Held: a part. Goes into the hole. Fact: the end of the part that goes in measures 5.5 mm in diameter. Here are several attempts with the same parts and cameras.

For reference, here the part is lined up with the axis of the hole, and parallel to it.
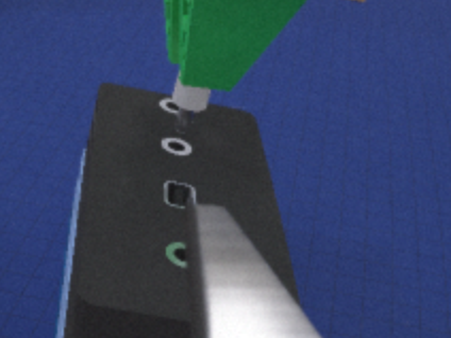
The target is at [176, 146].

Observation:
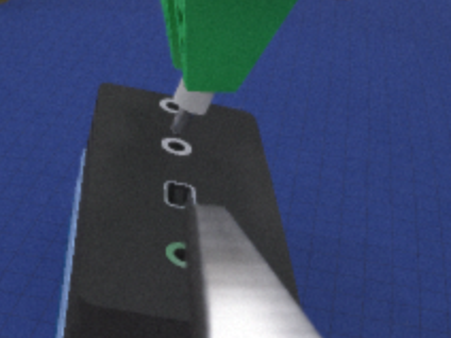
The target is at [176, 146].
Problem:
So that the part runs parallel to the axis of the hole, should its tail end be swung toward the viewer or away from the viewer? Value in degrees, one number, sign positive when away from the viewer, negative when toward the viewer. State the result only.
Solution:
-3
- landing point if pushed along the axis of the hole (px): [172, 147]
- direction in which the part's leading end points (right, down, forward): [-0.31, 0.73, 0.61]
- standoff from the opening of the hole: 6.1 mm

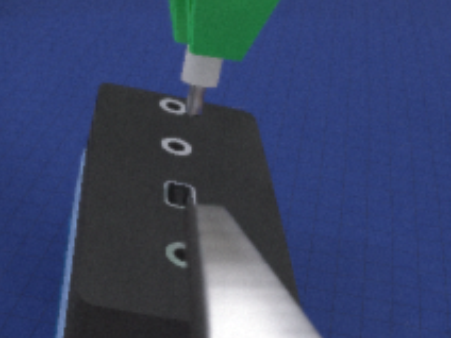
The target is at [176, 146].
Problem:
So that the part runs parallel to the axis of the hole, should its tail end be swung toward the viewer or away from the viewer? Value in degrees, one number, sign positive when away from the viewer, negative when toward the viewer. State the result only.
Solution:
-11
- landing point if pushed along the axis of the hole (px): [180, 156]
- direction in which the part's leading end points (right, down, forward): [-0.14, 0.87, 0.48]
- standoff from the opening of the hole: 16.4 mm

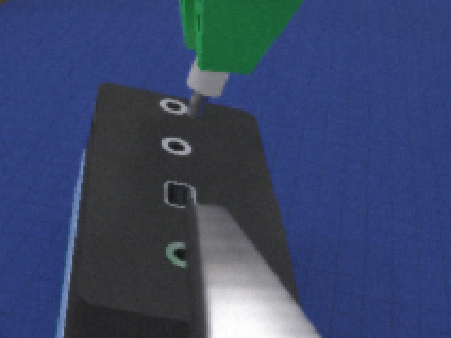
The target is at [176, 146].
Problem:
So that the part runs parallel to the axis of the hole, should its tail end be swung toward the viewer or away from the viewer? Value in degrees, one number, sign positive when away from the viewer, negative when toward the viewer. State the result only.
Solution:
-2
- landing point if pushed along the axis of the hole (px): [182, 152]
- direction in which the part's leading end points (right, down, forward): [-0.24, 0.74, 0.63]
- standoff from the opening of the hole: 14.3 mm

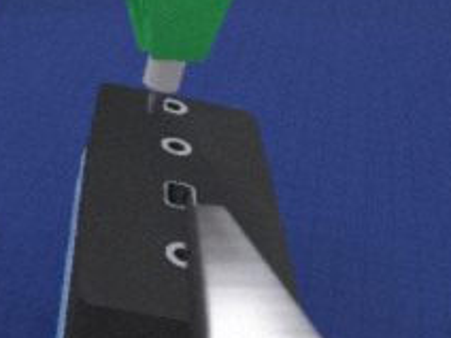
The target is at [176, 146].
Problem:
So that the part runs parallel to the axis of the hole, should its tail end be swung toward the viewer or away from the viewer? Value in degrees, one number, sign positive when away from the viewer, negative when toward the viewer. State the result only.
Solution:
0
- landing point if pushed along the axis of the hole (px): [145, 142]
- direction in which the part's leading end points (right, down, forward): [-0.17, 0.75, 0.64]
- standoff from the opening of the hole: 11.6 mm
